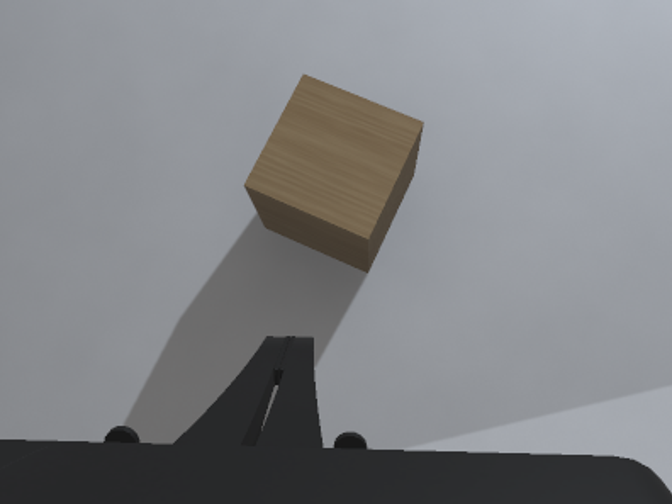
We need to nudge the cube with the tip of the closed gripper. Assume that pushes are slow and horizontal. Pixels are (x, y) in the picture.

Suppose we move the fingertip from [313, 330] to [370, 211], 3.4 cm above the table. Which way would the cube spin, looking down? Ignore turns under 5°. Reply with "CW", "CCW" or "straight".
CCW
